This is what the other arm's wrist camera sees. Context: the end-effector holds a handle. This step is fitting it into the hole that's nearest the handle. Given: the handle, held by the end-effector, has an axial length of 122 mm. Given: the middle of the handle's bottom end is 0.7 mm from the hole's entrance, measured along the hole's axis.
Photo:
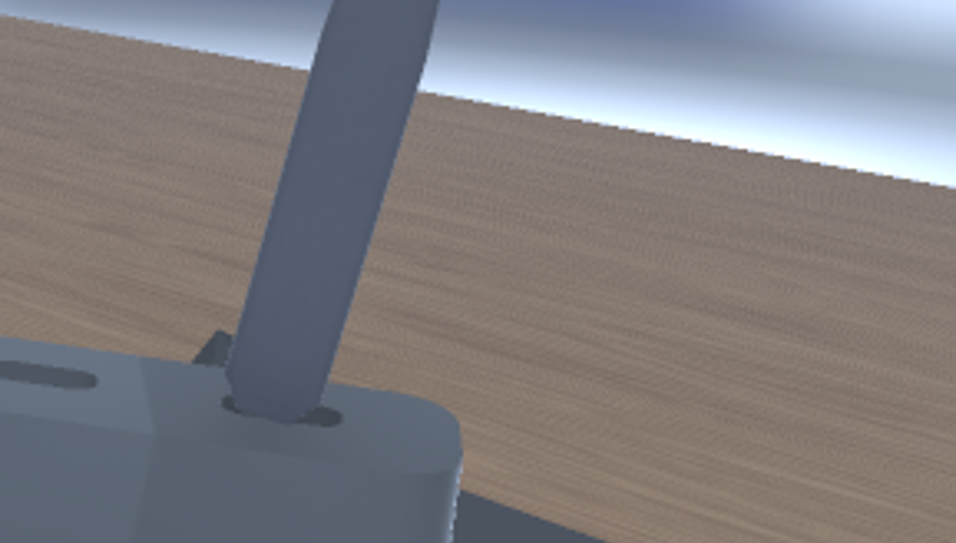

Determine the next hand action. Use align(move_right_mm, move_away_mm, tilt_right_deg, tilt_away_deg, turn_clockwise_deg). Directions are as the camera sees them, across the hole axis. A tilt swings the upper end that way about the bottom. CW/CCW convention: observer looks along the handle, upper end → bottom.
align(2.0, 4.2, -9, 1, -1)
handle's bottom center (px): (264,414)
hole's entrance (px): (281,410)
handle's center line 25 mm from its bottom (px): (319,229)
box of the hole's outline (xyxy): [219, 394, 343, 426]
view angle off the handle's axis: 68°
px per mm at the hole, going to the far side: 2.9
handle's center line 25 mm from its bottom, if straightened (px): (285,221)
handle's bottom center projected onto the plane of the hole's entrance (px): (263,420)
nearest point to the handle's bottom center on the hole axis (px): (281,405)
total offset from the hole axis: 4.6 mm
